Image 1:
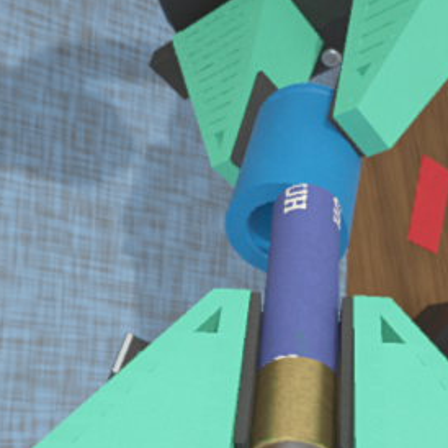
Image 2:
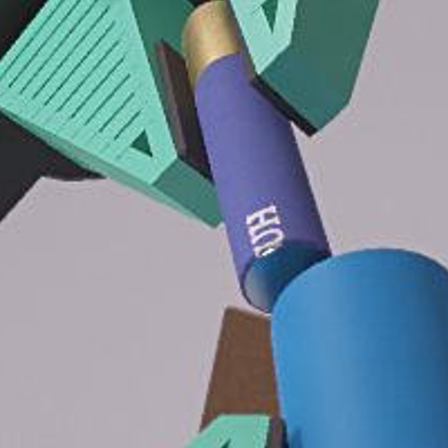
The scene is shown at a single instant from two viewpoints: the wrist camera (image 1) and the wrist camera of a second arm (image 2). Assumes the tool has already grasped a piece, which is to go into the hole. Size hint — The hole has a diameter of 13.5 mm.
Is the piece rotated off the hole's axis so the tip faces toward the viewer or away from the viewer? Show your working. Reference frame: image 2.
Tip at [289, 281]
30 mm back along its center line: [240, 107]
If it were straight, that would be at [261, 90]
The difference has a component of 12.2 px away from the viewer
At about 7.42 px/mm, that's 12.2 / 7.42 = 1.6 mm
Its back end leans asin(1.6 / 30) = 3° that way, so its tip points toward the viewer
Final answer: toward
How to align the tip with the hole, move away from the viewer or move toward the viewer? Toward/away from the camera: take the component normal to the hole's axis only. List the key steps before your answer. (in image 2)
Image 2: tip at [289, 281], hole at [367, 320]
Image 1: tip at [306, 210], hole at [285, 234]
Let g be the gap along the axis, d the offset away from image 2's camera, and s the offset to the right in image 2
s ≈ -7.6 mm
In image 2 it looks 5.5 mm out along the axis: 0.77 g - 0.64 d - 0.03 s = 5.5
In image 1 it looks -4.3 mm out along the axis: 0.7 g + 0.53 d + 0.49 s = -4.3
Solving: g = 2.8 mm, d = -4.8 mm
Final answer: away
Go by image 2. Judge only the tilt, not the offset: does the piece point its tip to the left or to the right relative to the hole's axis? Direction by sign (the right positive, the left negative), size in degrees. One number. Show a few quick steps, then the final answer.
Tip at [289, 281]
30 mm back along its center line: [240, 107]
If it were straight, that would be at [261, 90]
The difference has a component of 23.9 px to the left
At about 8.27 px/mm, that's 23.9 / 8.27 = 2.9 mm
Its back end leans asin(2.9 / 30) = 6° that way, so its tip points to the right
Final answer: +6
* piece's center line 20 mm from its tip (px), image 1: [301, 307]
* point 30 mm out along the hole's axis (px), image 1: [251, 378]
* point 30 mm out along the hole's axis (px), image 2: [331, 129]
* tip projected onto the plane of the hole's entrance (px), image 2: [292, 302]
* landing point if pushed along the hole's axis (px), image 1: [309, 198]
